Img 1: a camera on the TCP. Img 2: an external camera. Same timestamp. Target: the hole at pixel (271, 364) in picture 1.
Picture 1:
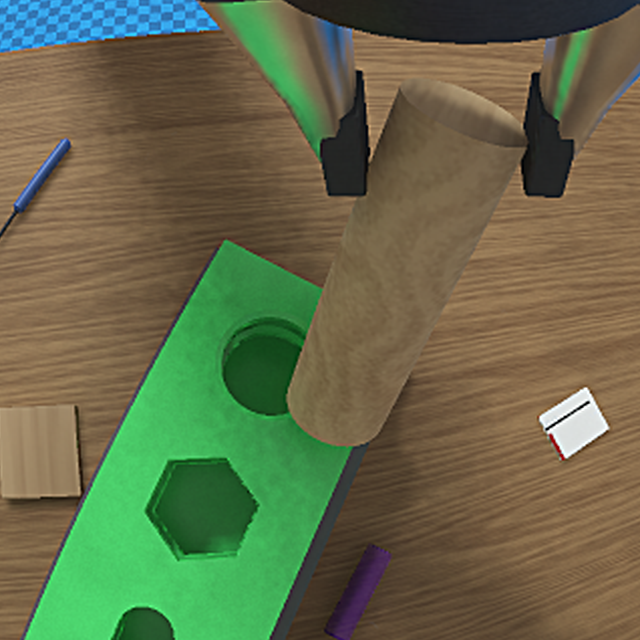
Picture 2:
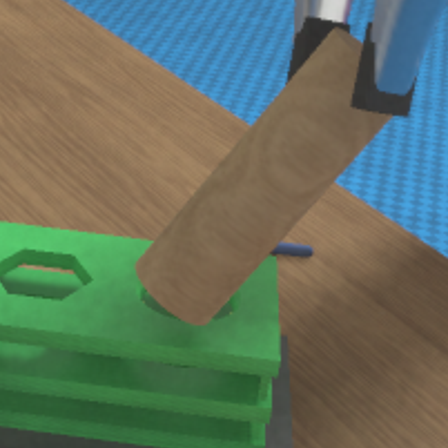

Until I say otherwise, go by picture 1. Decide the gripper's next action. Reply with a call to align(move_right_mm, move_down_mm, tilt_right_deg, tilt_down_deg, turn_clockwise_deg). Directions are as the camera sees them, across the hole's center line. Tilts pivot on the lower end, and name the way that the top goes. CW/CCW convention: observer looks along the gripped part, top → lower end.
align(-20.7, -14.8, -7, 31, 0)
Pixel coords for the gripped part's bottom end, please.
(336, 405)
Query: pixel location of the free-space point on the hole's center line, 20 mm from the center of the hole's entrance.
(274, 350)
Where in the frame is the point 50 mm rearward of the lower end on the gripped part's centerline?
(387, 286)
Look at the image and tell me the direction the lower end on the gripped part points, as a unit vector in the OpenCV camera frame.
[-0.37, 0.75, 0.54]
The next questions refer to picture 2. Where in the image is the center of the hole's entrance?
(188, 292)
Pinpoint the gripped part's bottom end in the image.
(172, 291)
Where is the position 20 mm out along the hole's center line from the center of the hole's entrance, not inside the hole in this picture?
(195, 244)
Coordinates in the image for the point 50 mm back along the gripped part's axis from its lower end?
(266, 183)
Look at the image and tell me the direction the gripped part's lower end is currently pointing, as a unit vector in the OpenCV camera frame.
[-0.60, 0.73, 0.34]
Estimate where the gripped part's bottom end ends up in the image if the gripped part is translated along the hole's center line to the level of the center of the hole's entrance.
(168, 327)
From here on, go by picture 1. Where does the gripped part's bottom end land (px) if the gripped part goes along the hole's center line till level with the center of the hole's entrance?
(329, 412)
